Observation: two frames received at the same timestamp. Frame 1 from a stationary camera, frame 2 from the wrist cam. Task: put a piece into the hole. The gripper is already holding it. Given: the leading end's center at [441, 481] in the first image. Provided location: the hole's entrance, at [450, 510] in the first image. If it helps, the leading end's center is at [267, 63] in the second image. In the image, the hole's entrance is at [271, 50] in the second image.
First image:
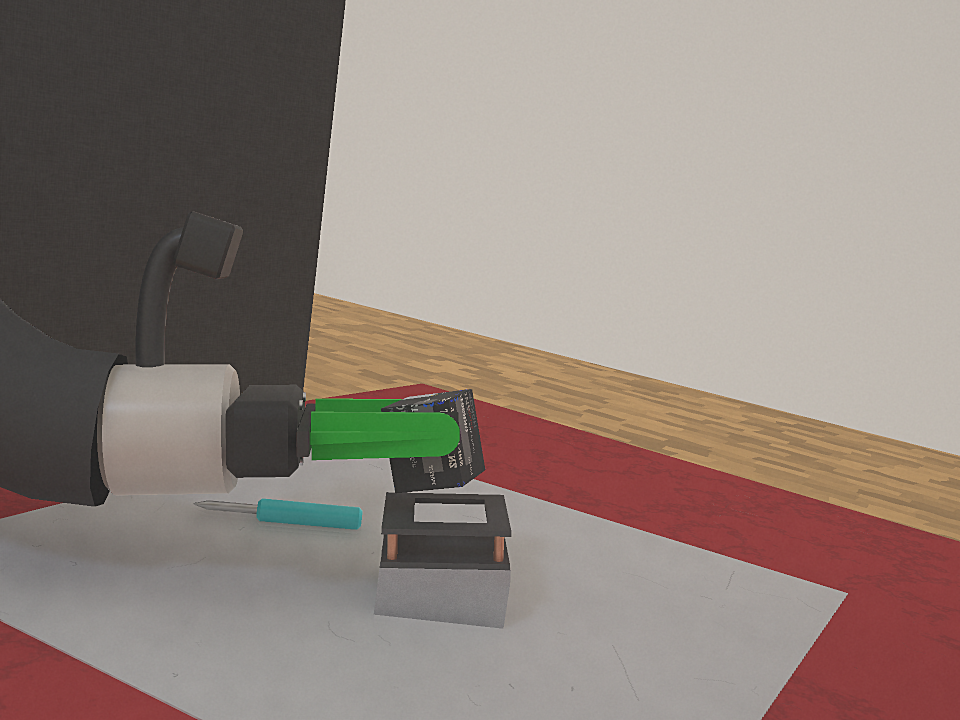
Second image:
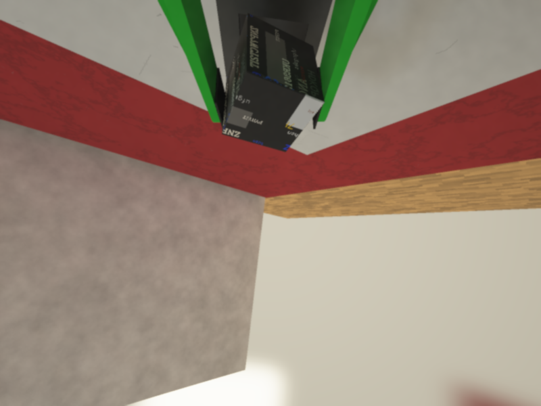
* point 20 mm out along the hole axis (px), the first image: [451, 473]
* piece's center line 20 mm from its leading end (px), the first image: [435, 444]
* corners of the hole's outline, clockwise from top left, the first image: [414, 497], [484, 499], [488, 523], [413, 521]
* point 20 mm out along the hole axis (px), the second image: [267, 77]
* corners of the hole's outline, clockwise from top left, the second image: [238, 13], [308, 23], [296, 79], [241, 71]
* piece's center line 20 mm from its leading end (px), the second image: [268, 86]
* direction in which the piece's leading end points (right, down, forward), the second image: [-0.04, -0.89, 0.46]
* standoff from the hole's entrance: 15.6 mm
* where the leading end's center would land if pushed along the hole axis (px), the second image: [270, 42]
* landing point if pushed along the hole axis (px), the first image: [440, 510]
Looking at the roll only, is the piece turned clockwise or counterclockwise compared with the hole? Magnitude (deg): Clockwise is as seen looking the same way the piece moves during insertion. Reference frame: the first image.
clockwise, 20 degrees
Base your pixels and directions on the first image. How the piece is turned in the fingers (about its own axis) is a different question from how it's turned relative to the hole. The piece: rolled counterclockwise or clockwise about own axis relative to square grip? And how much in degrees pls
clockwise, 25 degrees
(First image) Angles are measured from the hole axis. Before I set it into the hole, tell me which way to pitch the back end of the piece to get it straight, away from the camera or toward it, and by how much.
Toward the camera by 7°
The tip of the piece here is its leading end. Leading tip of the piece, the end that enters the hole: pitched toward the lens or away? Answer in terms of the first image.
Toward the lens
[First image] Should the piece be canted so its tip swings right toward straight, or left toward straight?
Left
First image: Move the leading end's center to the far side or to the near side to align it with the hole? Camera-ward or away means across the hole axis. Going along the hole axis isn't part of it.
far side
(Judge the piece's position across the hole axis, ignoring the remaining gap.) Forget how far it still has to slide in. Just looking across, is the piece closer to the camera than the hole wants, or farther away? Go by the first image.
closer
